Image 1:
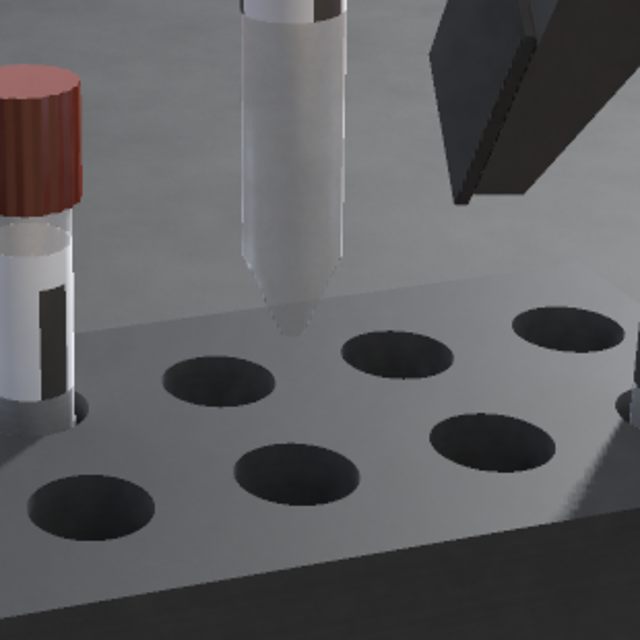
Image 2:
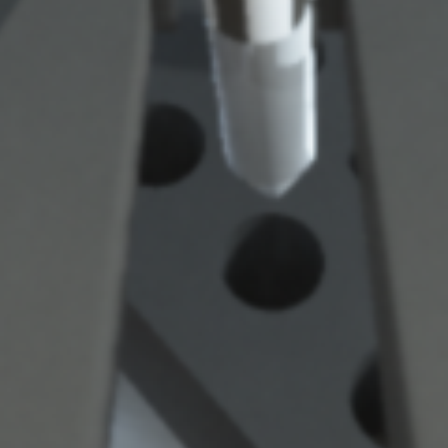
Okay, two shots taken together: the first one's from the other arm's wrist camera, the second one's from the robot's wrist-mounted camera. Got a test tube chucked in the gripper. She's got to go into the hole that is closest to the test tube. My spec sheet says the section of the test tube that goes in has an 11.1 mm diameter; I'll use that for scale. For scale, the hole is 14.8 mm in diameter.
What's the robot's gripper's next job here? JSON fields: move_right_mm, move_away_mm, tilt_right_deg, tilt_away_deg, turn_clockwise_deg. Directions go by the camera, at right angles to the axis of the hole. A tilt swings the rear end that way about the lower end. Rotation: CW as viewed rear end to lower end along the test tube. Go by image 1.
{"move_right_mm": 1.0, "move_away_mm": -0.2, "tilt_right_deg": 1, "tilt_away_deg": 3, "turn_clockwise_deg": 0}
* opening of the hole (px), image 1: (296, 473)
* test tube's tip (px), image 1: (291, 331)
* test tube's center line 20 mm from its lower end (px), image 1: (292, 170)
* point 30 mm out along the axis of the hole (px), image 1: (304, 237)
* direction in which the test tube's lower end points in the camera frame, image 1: [0.07, 0.91, 0.40]
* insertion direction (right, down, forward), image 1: [0.03, 0.93, 0.36]
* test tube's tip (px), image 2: (272, 187)
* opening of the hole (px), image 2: (271, 260)
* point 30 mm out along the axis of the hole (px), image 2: (274, 146)
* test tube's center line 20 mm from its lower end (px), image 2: (265, 100)
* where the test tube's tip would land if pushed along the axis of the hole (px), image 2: (271, 253)
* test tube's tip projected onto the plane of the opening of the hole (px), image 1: (287, 472)
